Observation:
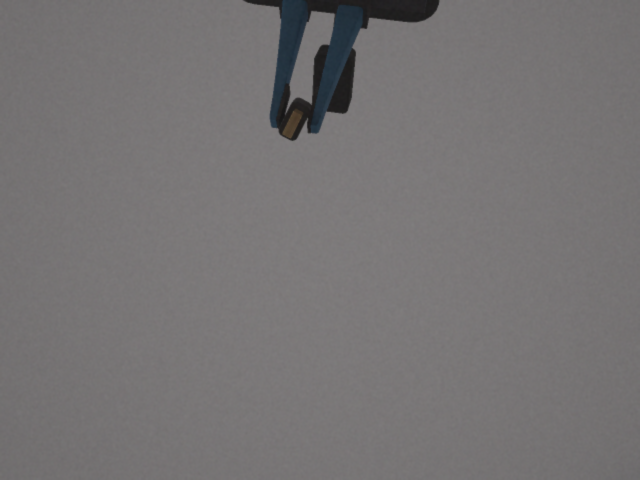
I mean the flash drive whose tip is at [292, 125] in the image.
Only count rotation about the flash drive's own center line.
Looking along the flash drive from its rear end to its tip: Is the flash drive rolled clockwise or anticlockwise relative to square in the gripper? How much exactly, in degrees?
Anticlockwise, 21°

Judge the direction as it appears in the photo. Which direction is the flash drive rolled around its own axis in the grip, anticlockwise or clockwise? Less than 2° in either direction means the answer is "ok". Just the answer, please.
Clockwise
